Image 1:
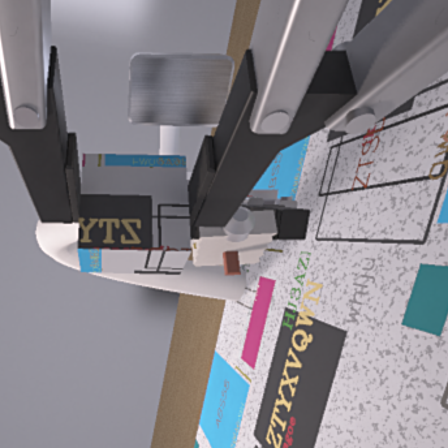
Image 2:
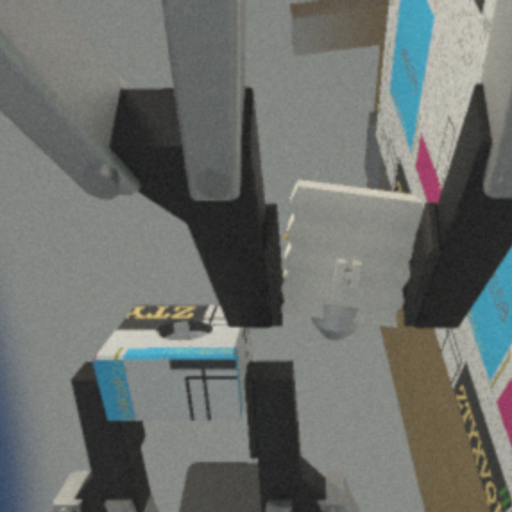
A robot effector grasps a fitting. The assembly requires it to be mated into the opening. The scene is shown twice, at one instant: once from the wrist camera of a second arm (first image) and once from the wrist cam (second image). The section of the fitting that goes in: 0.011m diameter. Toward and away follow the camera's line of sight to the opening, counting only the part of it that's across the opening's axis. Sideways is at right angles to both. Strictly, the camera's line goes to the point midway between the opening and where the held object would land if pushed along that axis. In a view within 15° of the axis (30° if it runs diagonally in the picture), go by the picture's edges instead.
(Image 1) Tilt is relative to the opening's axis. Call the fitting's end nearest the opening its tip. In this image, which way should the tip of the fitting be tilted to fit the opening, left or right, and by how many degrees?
Right, 7 degrees
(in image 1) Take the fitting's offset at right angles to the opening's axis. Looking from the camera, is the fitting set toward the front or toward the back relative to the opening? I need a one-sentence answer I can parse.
It is set toward the back.
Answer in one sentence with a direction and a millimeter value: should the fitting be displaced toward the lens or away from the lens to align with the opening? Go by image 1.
It should be displaced 18.0 mm toward the lens.
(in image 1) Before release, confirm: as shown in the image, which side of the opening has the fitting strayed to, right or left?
Right
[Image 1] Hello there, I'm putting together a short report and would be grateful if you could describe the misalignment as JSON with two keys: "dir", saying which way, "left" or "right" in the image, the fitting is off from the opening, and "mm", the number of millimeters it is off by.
{"dir": "right", "mm": 29.6}
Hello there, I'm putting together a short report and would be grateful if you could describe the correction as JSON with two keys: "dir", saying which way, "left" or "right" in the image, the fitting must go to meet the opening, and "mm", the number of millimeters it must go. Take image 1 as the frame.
{"dir": "left", "mm": 29.6}
